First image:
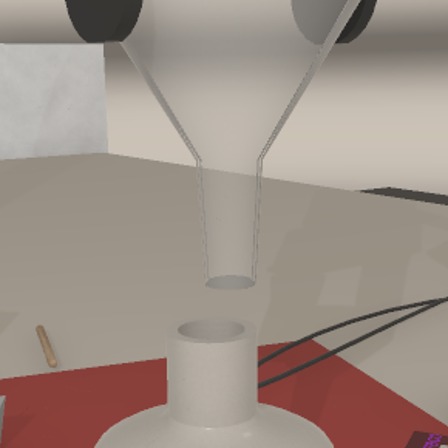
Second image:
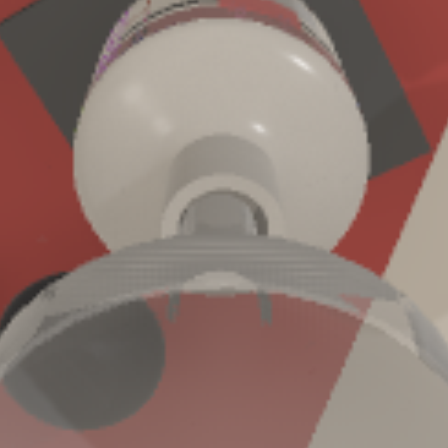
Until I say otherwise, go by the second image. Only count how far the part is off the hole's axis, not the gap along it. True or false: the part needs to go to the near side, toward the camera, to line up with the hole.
False
